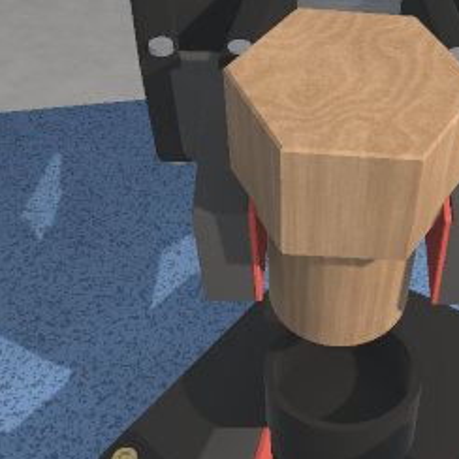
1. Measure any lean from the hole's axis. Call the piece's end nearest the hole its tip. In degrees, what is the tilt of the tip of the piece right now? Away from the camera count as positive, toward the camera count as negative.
+9°
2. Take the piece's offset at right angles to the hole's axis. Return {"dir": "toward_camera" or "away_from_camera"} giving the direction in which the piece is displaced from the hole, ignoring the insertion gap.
{"dir": "away_from_camera"}
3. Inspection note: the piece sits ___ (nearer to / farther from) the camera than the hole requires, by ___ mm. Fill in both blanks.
Farther from, 8.9 mm
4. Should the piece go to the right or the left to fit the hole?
It should go to the right.
